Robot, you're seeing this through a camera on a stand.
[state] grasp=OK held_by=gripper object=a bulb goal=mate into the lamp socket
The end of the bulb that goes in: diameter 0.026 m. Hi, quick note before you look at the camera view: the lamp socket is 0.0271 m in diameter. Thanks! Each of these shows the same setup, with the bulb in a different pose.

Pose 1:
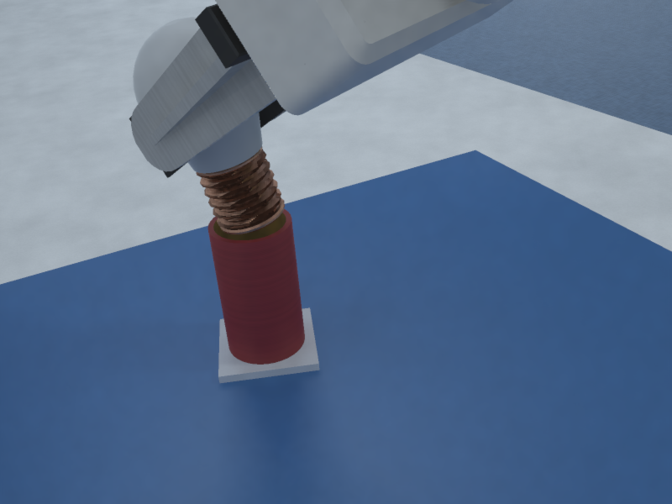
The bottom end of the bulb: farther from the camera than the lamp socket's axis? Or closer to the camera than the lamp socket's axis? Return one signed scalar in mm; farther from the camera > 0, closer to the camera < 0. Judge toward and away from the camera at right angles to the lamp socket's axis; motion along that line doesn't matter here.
-1

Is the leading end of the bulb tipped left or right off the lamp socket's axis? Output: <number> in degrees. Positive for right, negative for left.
13

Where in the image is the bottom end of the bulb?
(253, 217)

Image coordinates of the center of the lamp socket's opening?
(249, 222)

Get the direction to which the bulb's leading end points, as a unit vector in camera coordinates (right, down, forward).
[0.29, 0.82, 0.49]

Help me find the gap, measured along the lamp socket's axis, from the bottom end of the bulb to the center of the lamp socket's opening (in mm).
3

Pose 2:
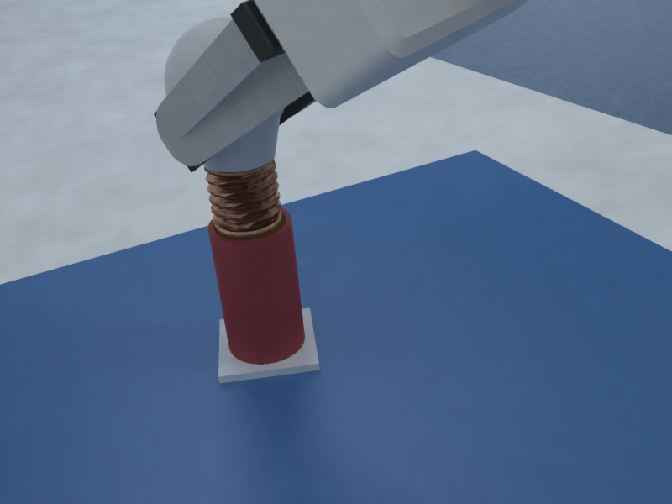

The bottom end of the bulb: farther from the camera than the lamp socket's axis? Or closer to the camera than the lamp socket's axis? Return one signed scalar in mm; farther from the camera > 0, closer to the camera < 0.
0

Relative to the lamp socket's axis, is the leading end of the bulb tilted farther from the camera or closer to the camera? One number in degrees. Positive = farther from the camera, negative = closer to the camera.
0

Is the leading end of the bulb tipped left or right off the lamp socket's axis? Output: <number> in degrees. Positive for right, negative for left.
0

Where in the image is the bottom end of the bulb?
(248, 221)

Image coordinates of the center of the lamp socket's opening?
(249, 222)

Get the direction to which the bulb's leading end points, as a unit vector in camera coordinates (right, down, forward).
[0.07, 0.86, 0.50]

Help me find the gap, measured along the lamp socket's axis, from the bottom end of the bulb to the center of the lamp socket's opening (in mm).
0

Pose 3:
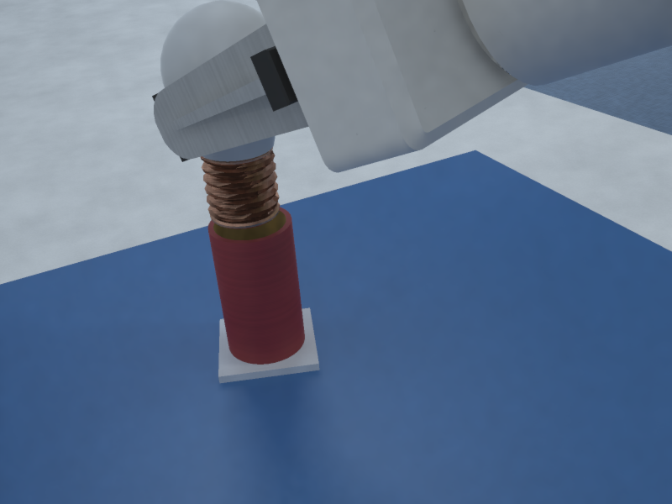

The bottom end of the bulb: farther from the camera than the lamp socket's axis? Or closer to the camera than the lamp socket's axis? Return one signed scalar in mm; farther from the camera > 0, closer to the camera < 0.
-5

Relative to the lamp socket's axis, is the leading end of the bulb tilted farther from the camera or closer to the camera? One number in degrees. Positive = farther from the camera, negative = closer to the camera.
0

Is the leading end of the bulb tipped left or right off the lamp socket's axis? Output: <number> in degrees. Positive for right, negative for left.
-1

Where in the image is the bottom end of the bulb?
(245, 213)

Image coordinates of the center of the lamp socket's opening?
(249, 222)

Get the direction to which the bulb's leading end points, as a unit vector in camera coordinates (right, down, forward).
[0.05, 0.86, 0.50]

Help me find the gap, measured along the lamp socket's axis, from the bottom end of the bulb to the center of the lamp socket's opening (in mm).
7

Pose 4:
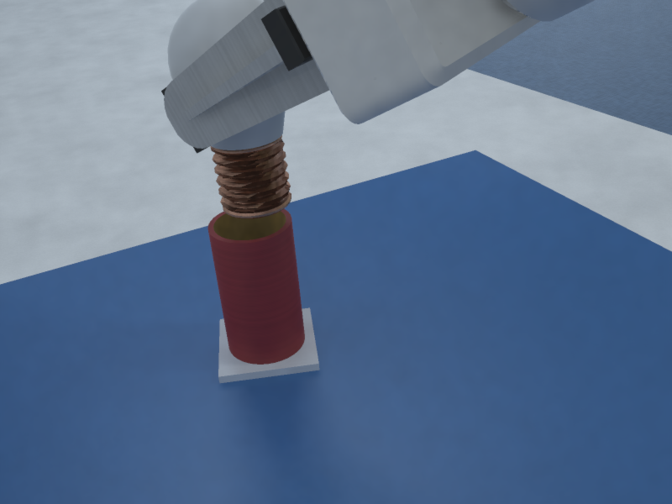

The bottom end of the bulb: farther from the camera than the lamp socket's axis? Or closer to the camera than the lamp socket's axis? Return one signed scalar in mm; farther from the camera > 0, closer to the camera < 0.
-3

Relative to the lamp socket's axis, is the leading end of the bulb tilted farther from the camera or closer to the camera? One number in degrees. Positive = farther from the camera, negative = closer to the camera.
-2

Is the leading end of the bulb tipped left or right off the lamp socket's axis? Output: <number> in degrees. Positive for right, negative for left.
2

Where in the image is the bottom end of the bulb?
(257, 204)

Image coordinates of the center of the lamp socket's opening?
(249, 222)

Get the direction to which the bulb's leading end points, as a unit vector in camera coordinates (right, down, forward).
[0.10, 0.87, 0.48]

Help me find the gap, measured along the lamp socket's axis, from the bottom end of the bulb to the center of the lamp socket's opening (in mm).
9

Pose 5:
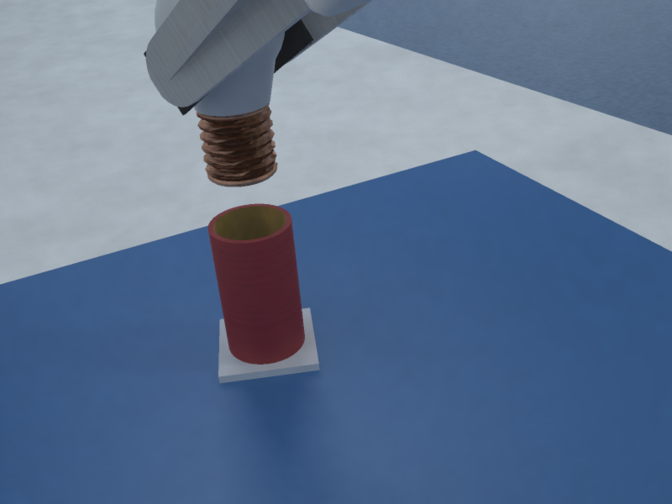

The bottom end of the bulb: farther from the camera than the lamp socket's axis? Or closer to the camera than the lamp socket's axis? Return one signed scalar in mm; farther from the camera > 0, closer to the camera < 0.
0

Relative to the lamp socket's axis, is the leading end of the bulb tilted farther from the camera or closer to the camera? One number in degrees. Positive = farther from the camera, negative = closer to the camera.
0

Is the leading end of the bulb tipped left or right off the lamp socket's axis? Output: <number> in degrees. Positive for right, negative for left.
0

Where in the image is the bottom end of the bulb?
(242, 172)

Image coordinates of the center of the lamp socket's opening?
(249, 222)

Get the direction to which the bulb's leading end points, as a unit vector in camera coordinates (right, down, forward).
[0.07, 0.86, 0.50]

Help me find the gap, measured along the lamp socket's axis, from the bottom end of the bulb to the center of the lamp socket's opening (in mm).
20

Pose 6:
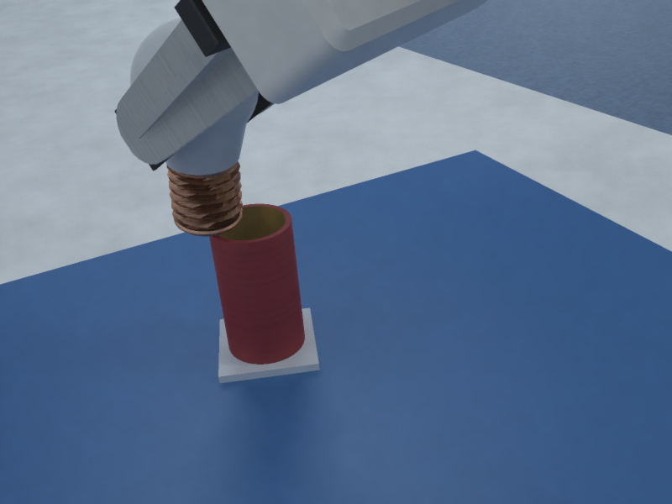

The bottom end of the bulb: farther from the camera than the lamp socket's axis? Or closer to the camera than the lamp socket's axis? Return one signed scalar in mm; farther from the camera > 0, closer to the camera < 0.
3

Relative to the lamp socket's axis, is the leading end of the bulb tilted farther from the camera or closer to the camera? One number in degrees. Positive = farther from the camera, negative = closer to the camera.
7

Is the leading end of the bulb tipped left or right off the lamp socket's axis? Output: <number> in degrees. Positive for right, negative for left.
-4

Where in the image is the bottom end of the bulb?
(208, 218)

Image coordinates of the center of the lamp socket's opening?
(249, 222)

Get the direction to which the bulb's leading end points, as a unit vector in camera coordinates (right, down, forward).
[-0.02, 0.81, 0.59]

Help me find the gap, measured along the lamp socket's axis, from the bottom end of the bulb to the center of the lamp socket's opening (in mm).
3

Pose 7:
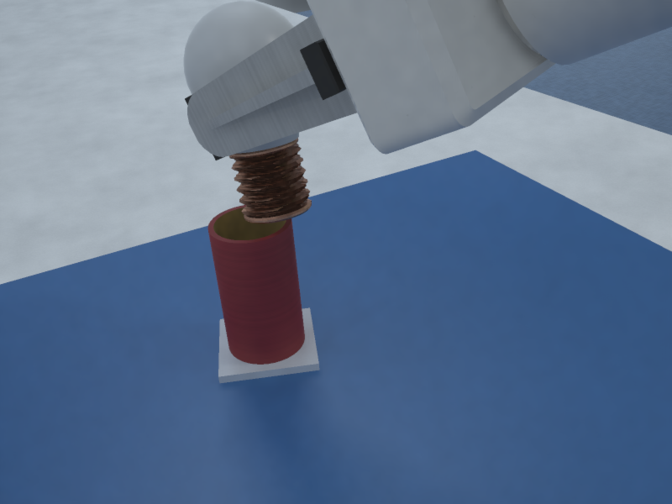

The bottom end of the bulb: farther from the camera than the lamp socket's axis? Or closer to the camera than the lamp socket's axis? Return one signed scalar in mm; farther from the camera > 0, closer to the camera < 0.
-5

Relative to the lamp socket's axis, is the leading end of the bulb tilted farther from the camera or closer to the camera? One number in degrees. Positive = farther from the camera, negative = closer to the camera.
-11

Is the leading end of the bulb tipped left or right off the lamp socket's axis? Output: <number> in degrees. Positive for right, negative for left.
5

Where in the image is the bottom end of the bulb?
(278, 212)

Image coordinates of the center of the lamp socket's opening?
(249, 222)

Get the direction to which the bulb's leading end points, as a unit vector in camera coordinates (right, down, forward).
[0.18, 0.93, 0.33]

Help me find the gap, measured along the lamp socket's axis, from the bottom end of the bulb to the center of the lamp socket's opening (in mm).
5

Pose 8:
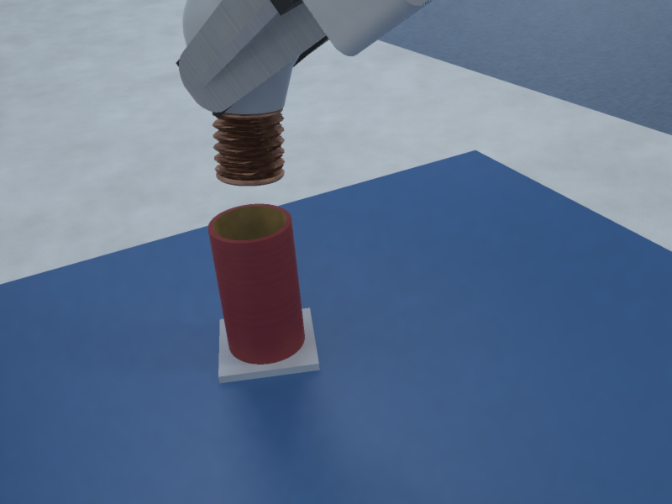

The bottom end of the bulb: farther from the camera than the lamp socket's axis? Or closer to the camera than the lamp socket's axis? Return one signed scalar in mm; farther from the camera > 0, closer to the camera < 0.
7

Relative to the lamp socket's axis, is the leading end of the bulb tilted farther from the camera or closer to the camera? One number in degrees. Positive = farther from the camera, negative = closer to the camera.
-6

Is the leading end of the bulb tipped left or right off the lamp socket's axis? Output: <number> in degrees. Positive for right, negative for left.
-6

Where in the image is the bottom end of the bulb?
(250, 176)

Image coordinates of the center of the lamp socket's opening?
(249, 222)

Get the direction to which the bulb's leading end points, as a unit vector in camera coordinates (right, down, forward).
[-0.01, 0.92, 0.39]

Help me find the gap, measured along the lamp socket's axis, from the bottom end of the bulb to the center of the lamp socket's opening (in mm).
15
